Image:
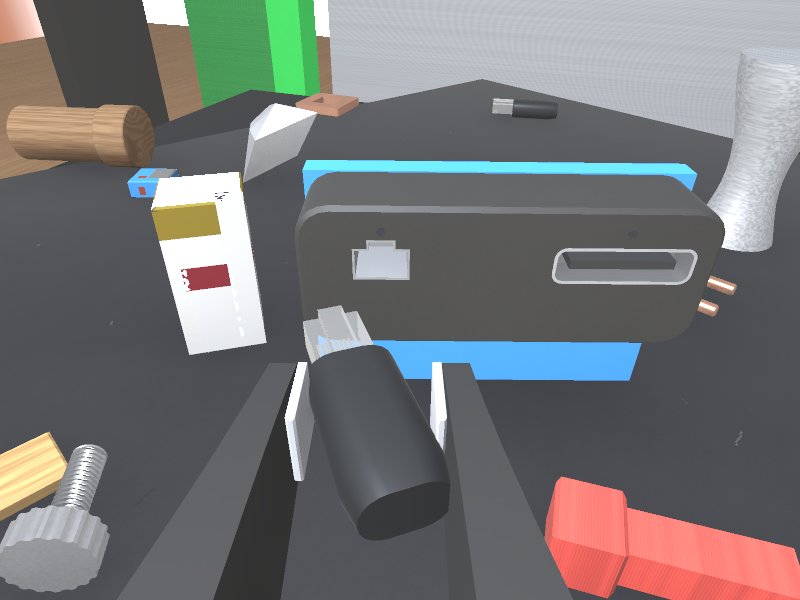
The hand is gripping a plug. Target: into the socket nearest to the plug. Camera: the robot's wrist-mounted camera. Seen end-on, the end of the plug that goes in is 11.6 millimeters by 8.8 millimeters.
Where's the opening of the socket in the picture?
[381, 264]

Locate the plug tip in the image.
[331, 327]

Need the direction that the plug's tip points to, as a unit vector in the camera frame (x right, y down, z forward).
[-0.33, -0.52, 0.78]

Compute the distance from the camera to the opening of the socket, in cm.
12.5 cm

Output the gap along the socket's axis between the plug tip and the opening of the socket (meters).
0.0144

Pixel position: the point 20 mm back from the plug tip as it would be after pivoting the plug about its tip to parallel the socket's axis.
[319, 393]

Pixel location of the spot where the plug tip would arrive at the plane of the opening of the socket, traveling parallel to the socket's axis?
[337, 291]

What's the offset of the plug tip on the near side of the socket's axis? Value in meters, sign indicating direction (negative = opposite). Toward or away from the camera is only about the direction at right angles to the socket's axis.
-0.0086

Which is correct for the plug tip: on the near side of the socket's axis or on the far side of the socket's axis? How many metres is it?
0.0086 m to the far side

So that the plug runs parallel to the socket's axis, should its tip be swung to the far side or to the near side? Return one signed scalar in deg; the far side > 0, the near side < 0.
-3.2

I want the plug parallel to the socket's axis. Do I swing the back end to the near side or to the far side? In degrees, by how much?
3.2 degrees to the far side

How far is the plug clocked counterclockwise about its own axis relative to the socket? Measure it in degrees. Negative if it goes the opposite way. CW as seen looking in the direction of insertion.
+0.7

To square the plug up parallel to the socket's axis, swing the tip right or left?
right
